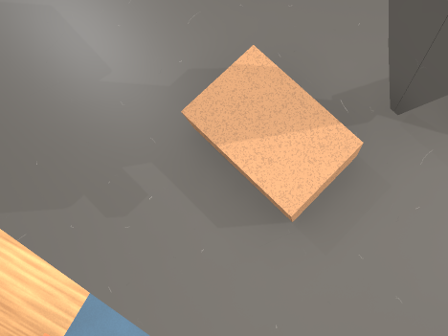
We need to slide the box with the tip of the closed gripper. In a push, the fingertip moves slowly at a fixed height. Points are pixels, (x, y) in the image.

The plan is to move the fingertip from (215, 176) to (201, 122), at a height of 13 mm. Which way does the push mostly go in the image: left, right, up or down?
up

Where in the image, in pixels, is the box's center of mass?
(273, 134)

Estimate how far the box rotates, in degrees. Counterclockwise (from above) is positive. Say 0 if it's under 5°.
-11
